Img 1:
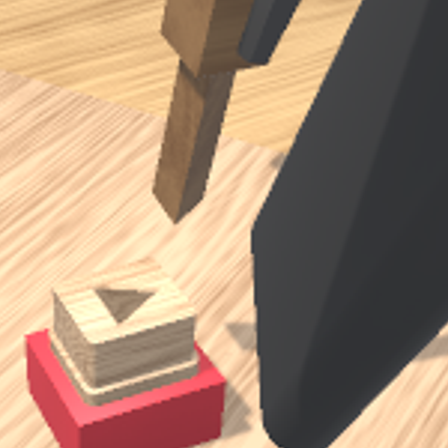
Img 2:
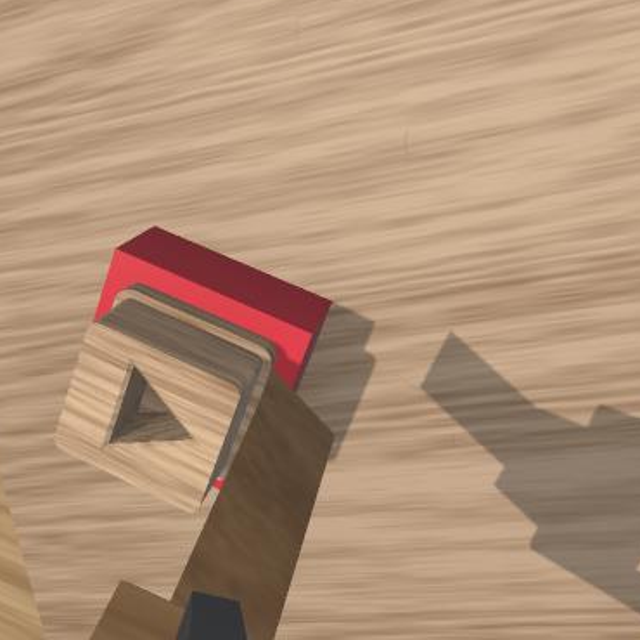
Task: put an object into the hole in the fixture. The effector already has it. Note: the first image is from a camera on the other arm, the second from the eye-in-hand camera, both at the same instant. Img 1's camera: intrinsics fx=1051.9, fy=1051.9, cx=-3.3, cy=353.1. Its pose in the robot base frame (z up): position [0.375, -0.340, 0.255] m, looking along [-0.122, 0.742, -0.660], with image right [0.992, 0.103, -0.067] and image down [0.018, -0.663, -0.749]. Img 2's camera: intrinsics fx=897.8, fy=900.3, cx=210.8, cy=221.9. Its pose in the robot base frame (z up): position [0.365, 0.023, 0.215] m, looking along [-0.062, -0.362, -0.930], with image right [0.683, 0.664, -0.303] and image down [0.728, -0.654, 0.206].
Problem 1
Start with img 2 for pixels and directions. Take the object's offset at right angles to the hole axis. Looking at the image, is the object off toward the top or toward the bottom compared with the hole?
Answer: It's off toward the top of the image.

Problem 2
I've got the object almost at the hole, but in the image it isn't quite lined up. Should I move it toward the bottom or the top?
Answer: bottom

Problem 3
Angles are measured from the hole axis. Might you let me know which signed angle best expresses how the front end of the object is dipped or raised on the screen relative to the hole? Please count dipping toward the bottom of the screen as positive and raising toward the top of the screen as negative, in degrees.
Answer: -11°

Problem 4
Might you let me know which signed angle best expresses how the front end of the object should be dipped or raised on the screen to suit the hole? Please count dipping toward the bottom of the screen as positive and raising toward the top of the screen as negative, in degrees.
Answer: +11°

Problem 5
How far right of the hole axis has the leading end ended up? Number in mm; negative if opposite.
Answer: 34

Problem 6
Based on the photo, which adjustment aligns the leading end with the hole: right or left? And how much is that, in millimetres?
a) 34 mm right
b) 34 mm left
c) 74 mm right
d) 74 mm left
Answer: b
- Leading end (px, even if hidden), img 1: (176, 207)
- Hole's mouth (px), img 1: (123, 298)
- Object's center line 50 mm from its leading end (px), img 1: (207, 76)
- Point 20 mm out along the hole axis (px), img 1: (123, 246)
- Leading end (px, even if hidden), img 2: (287, 412)
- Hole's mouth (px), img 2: (143, 418)
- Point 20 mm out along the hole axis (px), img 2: (104, 460)
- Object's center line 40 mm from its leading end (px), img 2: (226, 566)
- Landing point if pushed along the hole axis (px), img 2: (300, 387)
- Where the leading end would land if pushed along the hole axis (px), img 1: (174, 239)

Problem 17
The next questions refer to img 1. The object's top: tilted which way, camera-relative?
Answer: Toward the camera.

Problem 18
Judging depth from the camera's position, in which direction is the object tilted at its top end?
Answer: Toward the camera's position
